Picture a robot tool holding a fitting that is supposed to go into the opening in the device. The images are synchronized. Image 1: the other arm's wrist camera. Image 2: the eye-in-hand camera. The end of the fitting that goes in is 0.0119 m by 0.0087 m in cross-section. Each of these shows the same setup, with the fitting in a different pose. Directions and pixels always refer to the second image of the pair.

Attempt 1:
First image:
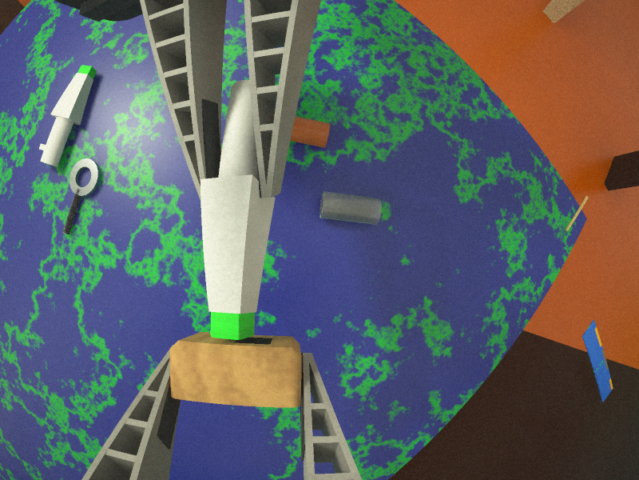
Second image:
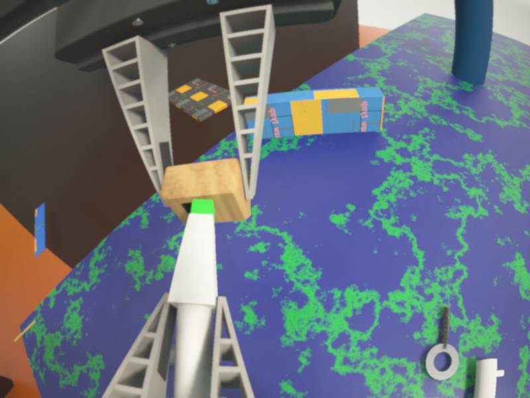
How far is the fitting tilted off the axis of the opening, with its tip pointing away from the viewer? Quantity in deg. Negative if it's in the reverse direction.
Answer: 0
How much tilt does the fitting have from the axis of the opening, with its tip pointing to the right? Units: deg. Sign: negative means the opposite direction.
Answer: 0
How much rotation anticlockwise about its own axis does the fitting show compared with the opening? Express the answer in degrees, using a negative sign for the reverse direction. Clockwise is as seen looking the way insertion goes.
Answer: -14
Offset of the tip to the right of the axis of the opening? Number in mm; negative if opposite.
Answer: 3.3
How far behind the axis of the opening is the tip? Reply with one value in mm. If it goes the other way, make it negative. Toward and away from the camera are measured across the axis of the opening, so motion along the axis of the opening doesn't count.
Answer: -6.4
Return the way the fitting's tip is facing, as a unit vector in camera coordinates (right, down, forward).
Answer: [-0.02, -0.84, 0.54]

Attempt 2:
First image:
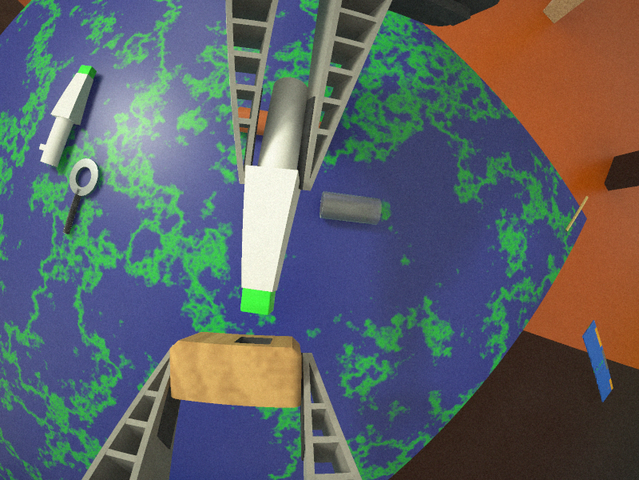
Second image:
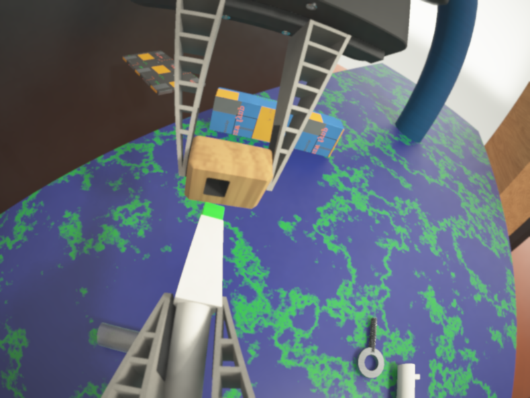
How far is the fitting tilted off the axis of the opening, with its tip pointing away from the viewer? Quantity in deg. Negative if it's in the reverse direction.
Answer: 4
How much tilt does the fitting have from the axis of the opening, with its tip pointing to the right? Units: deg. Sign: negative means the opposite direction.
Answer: 5
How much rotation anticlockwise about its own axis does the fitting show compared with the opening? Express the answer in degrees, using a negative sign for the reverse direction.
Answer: -3
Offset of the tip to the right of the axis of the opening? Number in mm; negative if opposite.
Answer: -0.7
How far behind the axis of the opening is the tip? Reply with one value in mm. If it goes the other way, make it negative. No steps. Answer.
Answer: 6.0
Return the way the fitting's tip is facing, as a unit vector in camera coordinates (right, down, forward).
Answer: [0.06, -0.79, 0.61]

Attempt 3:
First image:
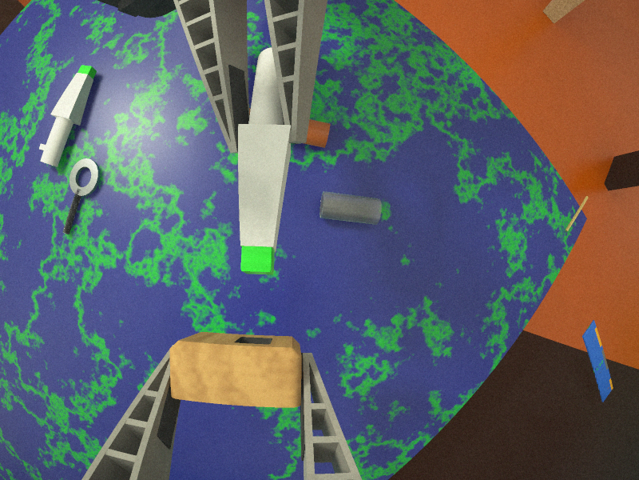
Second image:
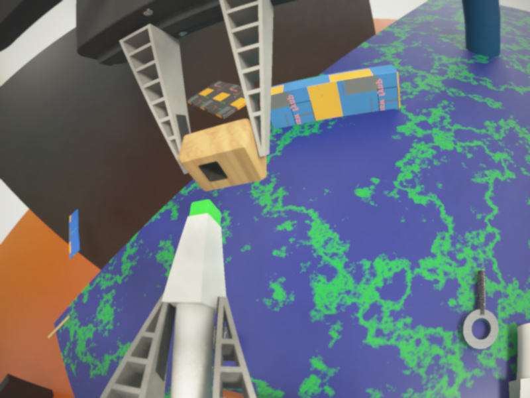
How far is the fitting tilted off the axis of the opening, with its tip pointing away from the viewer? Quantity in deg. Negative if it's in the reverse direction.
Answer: 0
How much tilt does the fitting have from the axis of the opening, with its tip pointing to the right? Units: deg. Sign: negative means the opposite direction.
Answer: 0
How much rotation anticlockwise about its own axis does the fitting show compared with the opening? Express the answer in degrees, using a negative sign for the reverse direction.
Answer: 0
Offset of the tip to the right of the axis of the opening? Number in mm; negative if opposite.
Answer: -0.8
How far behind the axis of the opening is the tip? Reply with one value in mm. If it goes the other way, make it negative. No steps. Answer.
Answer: 0.0
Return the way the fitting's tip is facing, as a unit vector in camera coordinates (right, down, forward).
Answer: [0.00, -0.83, 0.56]
